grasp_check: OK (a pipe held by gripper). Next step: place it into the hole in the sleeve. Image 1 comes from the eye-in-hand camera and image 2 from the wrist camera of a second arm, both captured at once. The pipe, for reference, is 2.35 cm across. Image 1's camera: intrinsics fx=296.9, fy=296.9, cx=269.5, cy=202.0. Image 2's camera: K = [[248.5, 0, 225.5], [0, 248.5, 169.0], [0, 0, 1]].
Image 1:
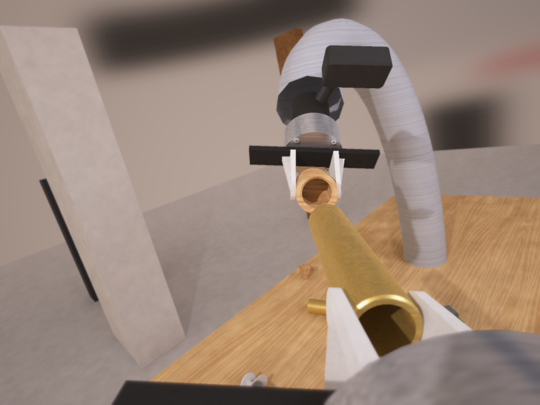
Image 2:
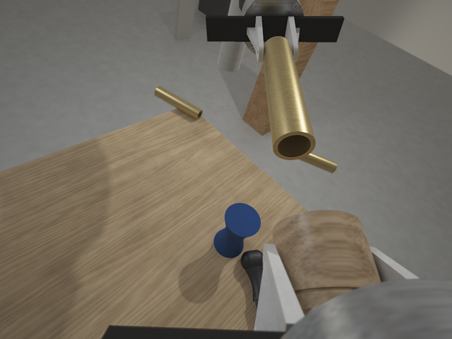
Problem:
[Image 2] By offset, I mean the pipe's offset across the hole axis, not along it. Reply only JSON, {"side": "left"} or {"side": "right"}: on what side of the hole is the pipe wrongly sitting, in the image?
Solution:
{"side": "left"}
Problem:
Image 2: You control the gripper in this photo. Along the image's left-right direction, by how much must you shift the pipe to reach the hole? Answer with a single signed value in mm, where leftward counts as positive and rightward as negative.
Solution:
-2.2 mm
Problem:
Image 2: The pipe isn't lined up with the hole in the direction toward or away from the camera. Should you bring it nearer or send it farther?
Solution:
Nearer
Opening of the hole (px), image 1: [317, 193]
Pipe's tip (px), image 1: [326, 221]
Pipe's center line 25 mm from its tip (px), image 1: [333, 234]
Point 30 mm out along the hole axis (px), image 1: [322, 202]
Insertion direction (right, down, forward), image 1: [0.03, -0.24, 0.97]
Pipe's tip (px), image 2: [293, 146]
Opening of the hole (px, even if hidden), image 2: [315, 230]
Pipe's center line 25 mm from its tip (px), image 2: [288, 117]
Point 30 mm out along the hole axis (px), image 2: [303, 172]
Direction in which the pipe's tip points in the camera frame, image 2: [-0.03, 0.79, -0.61]
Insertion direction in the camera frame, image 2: [-0.03, 0.79, -0.61]
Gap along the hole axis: 53.5 mm
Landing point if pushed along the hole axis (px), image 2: [310, 237]
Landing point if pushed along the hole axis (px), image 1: [316, 201]
